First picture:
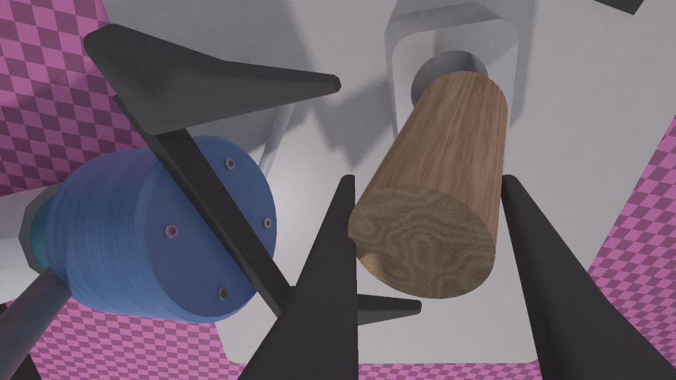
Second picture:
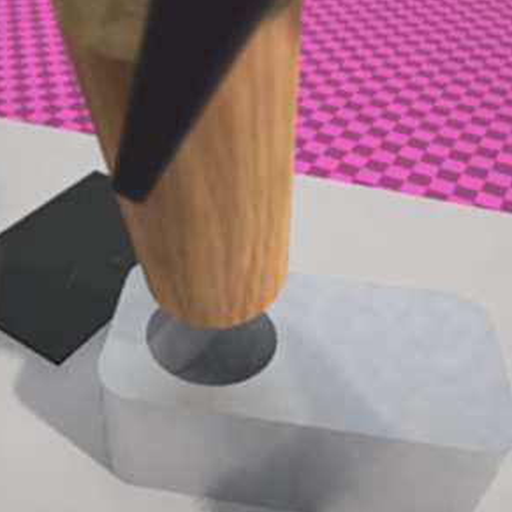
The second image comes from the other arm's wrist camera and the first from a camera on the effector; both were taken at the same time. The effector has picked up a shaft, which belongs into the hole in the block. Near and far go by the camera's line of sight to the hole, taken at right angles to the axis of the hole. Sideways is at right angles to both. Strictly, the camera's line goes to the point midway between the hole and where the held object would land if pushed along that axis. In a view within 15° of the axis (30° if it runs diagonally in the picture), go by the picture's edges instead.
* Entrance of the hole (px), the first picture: [449, 89]
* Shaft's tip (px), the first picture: [460, 114]
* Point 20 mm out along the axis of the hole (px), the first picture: [462, 110]
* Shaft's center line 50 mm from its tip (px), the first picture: [435, 190]
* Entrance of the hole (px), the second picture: [211, 334]
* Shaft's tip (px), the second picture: [215, 262]
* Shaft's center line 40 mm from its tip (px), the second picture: [198, 140]
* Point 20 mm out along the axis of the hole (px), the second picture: [215, 270]
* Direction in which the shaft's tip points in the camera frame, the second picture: [0.13, 0.48, 0.87]
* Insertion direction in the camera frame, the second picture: [-0.01, 0.76, 0.65]
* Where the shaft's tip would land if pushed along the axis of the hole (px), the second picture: [209, 338]
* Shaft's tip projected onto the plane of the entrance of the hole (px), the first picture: [446, 89]
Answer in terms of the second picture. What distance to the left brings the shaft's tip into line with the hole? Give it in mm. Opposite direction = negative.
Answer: -0.3
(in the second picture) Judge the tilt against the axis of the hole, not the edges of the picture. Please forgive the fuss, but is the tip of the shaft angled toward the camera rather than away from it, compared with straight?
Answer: No
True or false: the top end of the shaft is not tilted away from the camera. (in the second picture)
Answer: True
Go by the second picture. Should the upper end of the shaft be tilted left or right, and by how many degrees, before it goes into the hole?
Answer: Right, 6 degrees
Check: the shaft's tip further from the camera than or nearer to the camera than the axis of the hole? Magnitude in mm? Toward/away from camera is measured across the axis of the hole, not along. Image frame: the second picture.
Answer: Nearer, 1.3 mm
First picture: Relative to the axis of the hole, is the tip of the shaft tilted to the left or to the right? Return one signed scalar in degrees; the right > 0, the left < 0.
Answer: 17
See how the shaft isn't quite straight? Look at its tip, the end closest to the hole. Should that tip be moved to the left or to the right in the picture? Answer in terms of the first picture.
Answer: Left
